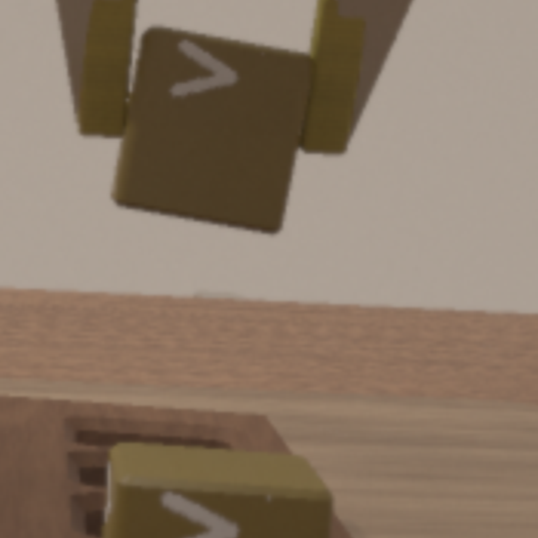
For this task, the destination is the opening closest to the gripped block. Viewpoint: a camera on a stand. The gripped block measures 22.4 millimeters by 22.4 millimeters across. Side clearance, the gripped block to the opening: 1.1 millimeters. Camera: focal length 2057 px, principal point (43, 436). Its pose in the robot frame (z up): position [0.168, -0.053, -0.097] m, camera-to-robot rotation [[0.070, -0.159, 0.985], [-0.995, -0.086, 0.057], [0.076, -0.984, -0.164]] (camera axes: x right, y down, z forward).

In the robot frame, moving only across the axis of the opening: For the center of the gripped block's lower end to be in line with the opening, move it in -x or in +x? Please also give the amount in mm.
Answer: Hard to tell from this view: somewhere between 3.0 mm -x and 8.0 mm +x. A closer look or another angle would help.
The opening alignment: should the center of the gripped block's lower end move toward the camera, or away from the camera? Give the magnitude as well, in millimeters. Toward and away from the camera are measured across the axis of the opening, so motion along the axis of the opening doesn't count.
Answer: Can't tell exactly from this view: probably between 1.0 mm toward and 9.0 mm away. I'd look again from closer, or from another side.
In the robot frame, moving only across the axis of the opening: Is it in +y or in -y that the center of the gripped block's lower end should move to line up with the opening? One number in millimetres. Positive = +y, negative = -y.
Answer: 0.0
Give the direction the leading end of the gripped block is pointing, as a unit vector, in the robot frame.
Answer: [-0.03, 0.10, -0.99]
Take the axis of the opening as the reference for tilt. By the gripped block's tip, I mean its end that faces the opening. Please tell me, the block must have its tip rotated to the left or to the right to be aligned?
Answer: To the right.
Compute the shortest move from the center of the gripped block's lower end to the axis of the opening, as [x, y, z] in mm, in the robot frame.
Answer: [0.4, 0.0, 0.0]
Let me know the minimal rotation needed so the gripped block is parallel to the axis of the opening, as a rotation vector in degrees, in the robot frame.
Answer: [-6, -2, 0]
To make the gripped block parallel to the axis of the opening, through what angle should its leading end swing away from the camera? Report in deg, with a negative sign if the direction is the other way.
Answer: +2
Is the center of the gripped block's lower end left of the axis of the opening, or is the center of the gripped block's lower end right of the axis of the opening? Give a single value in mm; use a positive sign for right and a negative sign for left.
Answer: 0.0
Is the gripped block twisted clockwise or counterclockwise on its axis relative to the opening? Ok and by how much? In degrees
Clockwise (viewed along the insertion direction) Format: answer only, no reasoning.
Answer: Clockwise, 1°
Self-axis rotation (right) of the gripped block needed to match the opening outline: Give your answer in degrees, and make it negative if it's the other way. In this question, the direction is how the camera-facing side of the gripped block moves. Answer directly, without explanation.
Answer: +1
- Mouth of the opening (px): (170, 473)
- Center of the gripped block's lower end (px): (192, 218)
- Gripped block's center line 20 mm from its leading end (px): (220, 71)
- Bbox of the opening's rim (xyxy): [79, 451, 268, 497]
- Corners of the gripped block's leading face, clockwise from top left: (115, 203), (260, 229), (275, 235), (118, 206)
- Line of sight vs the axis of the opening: 80°
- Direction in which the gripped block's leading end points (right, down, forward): [-0.18, 0.97, 0.13]
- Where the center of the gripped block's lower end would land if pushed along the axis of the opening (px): (170, 473)
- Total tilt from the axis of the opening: 6°
